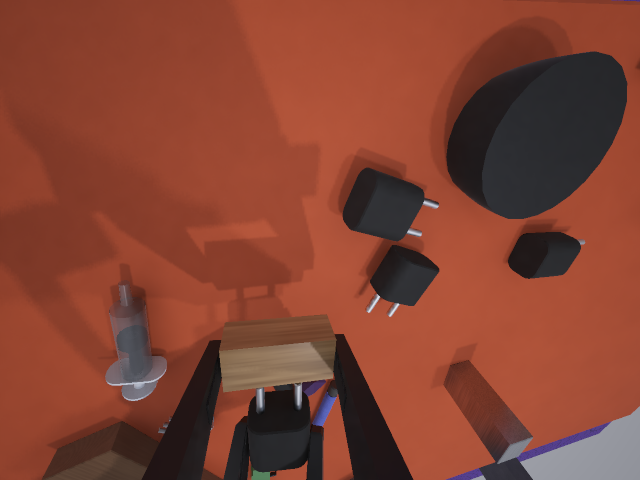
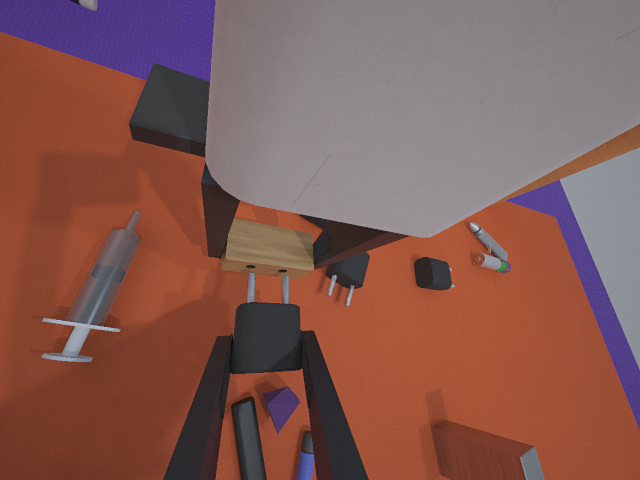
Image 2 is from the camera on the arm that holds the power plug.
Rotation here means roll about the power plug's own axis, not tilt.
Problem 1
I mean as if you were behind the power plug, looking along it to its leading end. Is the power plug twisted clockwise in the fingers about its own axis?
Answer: Yes

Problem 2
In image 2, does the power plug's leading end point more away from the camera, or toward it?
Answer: Away

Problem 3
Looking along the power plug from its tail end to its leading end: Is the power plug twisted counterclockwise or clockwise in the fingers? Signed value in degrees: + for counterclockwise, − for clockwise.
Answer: -14

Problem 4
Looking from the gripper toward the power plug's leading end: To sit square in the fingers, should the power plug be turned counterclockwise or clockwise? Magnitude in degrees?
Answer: 14° counterclockwise

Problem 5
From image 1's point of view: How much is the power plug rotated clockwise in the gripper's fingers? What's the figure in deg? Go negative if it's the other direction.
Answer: -14
